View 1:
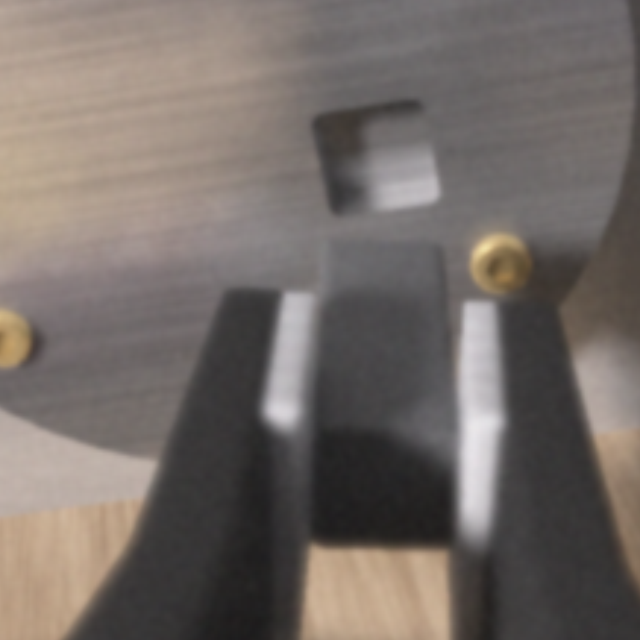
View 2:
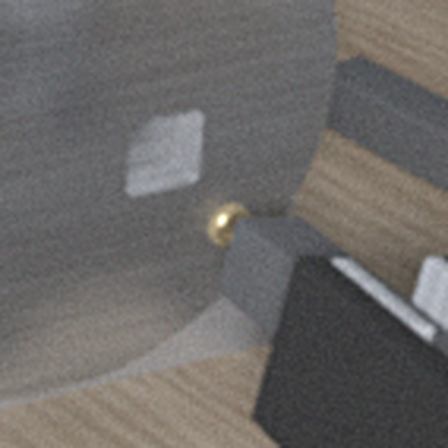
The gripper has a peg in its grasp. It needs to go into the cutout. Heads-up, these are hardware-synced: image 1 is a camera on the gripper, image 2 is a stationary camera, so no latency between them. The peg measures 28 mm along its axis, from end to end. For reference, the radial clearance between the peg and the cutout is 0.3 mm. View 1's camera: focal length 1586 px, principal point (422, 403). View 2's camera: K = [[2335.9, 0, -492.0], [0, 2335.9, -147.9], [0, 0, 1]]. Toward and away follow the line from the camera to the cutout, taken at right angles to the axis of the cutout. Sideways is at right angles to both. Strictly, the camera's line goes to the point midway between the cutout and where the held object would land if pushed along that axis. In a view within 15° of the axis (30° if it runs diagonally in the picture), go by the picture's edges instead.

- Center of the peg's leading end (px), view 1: (380, 295)
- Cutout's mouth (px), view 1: (376, 159)
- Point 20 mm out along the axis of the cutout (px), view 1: (371, 258)
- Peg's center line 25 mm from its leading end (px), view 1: (384, 469)
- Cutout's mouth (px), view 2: (165, 153)
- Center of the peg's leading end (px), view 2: (260, 254)
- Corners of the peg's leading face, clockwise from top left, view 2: (236, 218), (305, 216), (284, 290), (215, 293)
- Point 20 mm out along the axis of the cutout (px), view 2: (258, 229)
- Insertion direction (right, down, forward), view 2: [-0.30, -0.34, 0.89]
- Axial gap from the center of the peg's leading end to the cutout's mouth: 21 mm
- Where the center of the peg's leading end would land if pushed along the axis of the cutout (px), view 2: (164, 175)
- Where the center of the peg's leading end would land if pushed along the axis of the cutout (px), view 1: (383, 189)
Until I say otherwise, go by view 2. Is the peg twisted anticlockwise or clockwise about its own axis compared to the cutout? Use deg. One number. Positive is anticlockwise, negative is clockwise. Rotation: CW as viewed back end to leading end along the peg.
-12
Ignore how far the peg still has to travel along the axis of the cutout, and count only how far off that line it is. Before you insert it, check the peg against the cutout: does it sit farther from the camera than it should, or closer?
Farther
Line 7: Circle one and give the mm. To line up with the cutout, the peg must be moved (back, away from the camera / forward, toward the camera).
Forward, toward the camera, 2 mm
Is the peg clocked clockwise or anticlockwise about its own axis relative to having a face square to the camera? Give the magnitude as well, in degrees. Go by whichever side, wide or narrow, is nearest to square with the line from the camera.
Anticlockwise, 32°
